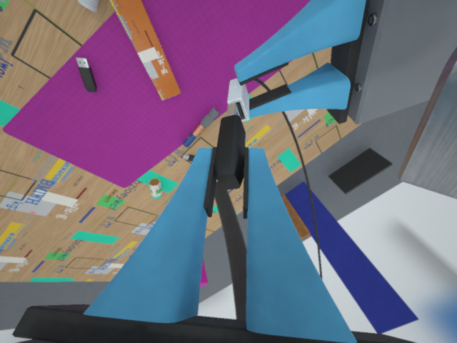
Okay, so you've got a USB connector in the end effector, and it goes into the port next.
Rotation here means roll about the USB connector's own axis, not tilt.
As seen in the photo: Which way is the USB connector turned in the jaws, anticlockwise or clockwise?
Anticlockwise
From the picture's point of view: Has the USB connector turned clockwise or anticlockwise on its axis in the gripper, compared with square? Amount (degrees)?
Anticlockwise, 14°
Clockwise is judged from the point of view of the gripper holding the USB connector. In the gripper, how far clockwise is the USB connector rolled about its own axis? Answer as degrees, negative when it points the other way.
-14
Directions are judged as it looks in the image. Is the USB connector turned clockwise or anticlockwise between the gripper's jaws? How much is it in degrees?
Anticlockwise, 14°
